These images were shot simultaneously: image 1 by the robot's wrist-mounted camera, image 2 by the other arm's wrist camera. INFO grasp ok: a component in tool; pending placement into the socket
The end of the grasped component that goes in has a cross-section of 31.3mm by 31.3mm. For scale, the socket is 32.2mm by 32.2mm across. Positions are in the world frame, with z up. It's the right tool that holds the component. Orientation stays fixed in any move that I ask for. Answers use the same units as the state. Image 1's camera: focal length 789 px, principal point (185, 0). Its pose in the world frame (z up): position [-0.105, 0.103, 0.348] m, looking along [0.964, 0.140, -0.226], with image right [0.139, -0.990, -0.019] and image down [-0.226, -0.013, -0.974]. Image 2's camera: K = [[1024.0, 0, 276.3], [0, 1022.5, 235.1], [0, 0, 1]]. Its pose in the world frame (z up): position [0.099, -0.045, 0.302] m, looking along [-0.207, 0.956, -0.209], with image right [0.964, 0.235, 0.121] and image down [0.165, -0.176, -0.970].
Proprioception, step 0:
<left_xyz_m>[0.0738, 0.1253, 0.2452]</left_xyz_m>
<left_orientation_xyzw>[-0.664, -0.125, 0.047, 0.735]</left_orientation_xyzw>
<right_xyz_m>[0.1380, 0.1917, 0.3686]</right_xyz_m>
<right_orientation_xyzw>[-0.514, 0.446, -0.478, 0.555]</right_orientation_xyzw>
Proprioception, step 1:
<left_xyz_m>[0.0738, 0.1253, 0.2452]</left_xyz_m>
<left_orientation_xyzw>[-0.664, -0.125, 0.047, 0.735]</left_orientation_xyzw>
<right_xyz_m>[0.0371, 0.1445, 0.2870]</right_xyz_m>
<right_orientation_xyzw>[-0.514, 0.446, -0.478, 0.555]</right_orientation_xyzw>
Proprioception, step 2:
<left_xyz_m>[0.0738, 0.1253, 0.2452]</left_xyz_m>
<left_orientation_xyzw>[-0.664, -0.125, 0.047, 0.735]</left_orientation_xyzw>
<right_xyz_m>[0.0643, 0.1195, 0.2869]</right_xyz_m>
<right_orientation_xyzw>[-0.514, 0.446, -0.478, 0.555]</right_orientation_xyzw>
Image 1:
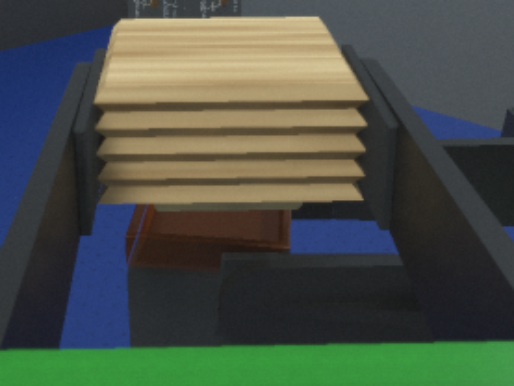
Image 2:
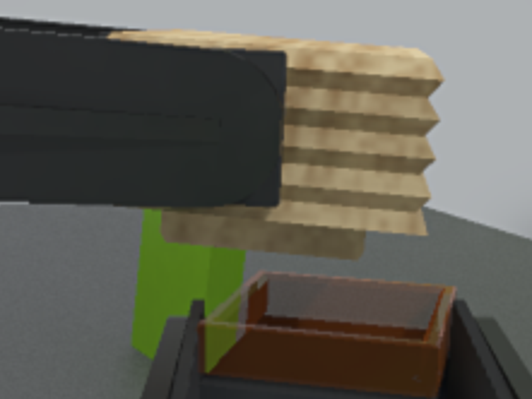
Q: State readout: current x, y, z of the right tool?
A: [0.0643, 0.1195, 0.2869]
